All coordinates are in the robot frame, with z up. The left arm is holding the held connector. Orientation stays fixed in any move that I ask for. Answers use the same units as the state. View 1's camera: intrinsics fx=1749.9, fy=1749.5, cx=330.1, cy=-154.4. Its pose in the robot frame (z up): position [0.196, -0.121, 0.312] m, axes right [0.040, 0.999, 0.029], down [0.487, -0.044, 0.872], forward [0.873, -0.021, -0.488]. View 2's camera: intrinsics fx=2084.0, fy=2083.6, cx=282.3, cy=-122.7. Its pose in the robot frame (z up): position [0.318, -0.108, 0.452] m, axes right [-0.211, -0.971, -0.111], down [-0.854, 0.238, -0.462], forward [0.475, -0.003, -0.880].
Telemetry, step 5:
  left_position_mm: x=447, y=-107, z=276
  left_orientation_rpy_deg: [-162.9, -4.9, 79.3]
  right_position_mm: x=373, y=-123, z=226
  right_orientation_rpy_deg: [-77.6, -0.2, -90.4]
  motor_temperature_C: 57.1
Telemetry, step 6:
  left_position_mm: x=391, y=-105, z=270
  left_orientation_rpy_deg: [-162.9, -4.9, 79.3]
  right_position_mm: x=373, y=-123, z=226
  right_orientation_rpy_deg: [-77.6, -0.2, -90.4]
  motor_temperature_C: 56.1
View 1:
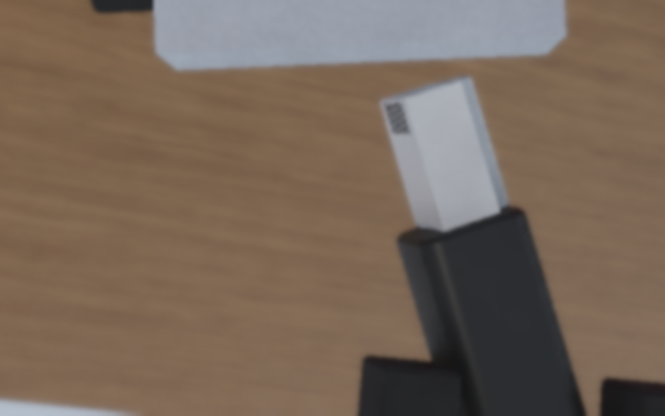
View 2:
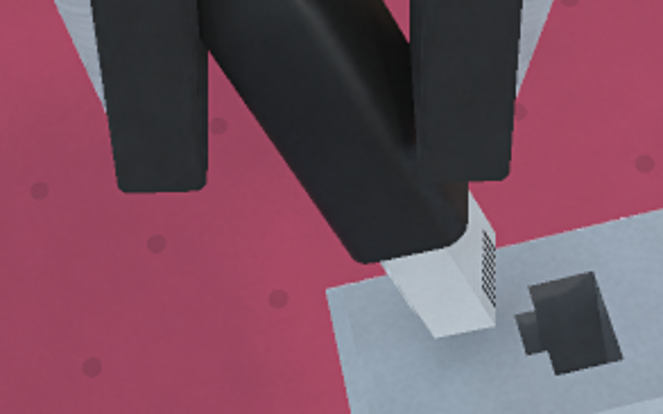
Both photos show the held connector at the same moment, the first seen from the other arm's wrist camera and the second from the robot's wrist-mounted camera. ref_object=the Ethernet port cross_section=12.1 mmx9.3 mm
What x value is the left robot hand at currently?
391
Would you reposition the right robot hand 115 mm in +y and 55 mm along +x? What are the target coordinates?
x=428, y=-8, z=226
